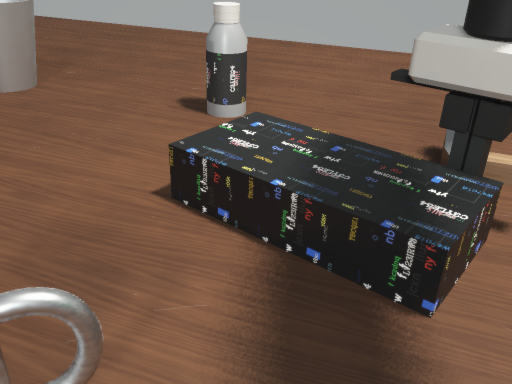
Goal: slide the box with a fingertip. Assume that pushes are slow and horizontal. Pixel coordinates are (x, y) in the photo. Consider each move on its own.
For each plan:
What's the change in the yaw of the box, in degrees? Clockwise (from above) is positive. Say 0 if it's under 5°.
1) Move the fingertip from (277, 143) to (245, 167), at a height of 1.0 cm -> -18
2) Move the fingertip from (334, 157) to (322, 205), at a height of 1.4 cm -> 0
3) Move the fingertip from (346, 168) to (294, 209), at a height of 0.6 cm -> -19
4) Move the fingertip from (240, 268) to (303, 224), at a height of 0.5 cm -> 0
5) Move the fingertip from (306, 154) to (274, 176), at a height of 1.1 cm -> -19
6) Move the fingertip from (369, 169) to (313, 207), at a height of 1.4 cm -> 0
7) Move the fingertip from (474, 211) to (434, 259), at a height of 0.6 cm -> 25
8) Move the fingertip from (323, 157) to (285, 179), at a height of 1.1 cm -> -19
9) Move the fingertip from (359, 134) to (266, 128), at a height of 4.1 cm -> -13
